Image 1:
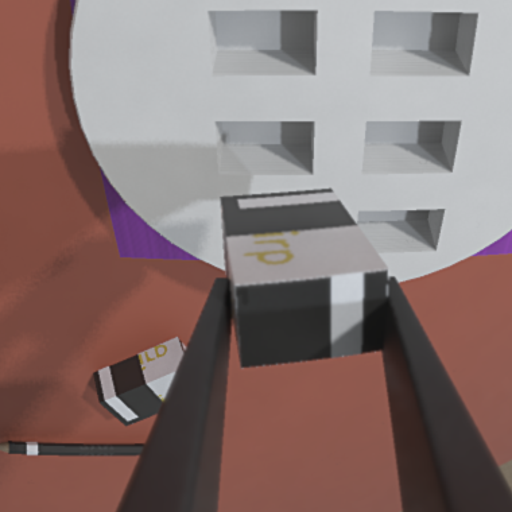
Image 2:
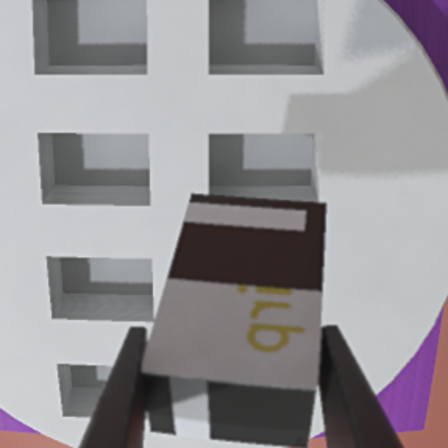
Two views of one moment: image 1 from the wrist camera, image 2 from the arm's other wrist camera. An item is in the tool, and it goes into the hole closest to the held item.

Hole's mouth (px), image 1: (265,149)
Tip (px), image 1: (277,226)
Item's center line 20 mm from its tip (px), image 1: (289,258)
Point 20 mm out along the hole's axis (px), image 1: (263,188)
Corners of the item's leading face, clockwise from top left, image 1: (219,196), (331,187), (331,253), (224,263)
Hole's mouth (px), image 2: (264,170)
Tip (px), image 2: (258,231)
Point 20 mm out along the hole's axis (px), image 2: (270,193)
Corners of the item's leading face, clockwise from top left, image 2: (191,192), (327,202), (320,266), (194,256)
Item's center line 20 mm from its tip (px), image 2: (247,295)
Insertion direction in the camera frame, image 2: [0.00, -0.20, 0.98]
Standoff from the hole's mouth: 39.1 mm
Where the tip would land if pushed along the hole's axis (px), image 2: (249,178)
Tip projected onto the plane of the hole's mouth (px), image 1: (278,142)
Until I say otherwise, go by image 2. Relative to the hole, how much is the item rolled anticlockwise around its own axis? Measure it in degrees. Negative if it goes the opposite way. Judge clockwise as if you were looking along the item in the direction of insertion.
0
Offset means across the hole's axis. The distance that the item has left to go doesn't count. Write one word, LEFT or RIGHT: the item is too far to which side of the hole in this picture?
LEFT
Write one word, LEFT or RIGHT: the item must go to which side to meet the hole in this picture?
RIGHT
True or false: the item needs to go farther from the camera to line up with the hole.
False
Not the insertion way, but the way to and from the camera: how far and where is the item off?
1.4 mm too far from the camera
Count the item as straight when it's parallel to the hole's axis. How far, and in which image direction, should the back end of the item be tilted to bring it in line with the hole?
13° to the right
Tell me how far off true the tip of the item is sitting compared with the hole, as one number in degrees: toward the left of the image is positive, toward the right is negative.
-13°
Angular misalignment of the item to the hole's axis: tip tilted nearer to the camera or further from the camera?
Nearer
